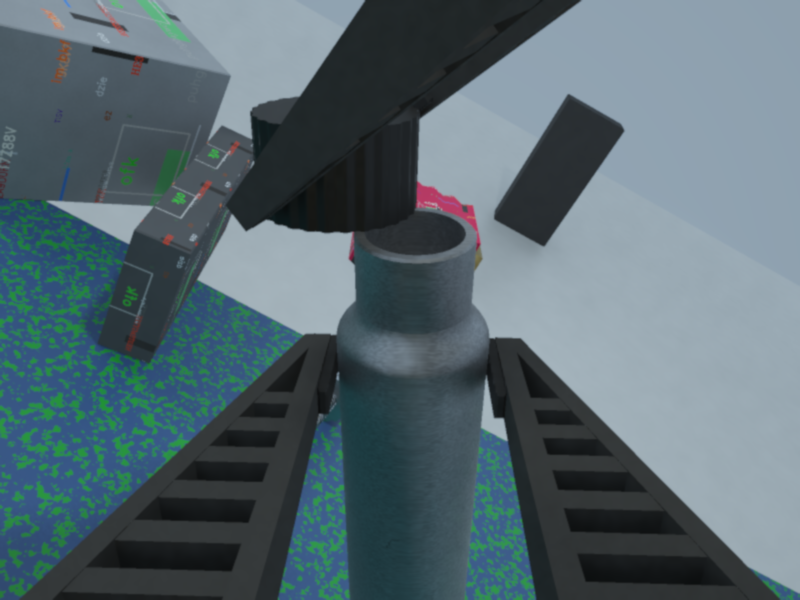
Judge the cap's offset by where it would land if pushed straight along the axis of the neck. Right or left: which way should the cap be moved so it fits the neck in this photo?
right

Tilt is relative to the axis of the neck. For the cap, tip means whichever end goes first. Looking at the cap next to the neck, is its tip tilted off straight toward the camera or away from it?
Its tip is tilted off toward the camera.

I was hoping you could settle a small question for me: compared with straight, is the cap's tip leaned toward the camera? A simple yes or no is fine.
Yes

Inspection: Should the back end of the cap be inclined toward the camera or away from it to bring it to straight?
The back end should be inclined 5° toward the camera.

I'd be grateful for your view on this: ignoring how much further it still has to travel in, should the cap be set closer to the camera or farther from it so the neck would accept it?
closer

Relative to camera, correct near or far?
Near
